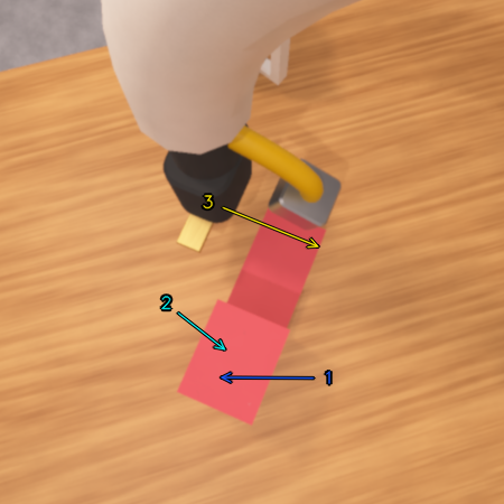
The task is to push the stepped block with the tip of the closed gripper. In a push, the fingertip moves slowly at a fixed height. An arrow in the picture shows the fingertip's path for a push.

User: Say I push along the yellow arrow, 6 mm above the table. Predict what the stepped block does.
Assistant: It slides, and turns clockwise by about 25° (seen from above).
